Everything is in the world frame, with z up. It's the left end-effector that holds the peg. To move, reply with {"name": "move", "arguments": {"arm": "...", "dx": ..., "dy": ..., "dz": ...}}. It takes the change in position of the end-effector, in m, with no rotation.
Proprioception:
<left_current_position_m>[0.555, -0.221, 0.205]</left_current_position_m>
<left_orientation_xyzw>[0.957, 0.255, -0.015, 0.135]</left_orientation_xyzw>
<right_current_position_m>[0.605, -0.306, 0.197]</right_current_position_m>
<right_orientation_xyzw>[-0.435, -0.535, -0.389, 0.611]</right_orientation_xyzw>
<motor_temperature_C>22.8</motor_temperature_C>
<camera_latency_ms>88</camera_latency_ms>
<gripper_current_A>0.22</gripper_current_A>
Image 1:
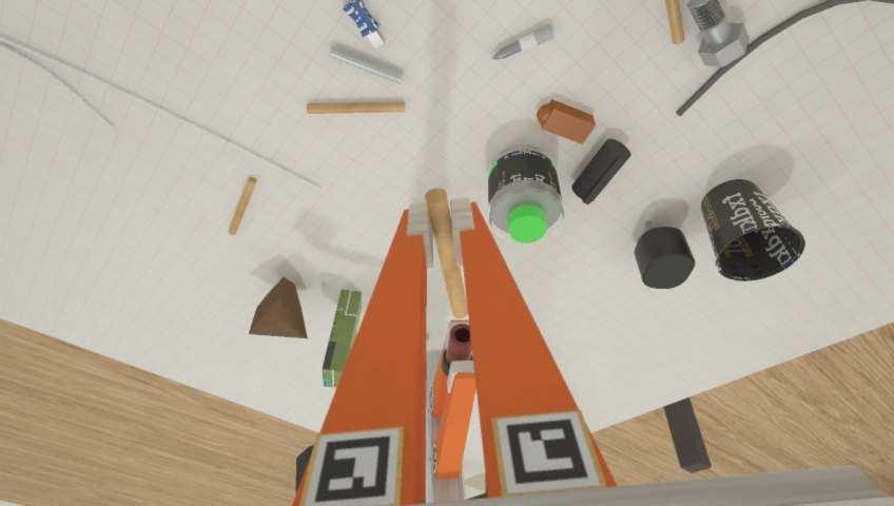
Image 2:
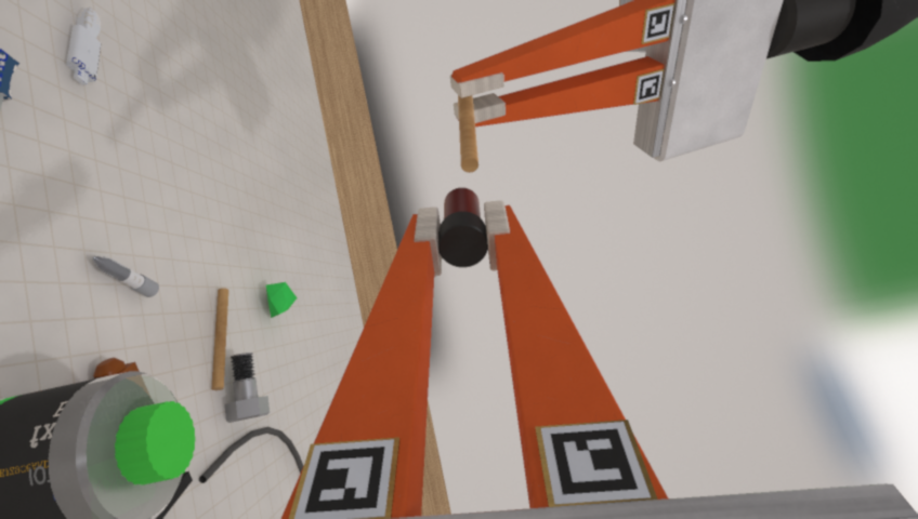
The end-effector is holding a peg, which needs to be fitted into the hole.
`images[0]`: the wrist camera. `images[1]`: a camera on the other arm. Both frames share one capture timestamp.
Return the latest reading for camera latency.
88 ms
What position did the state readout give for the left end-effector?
[0.555, -0.221, 0.205]
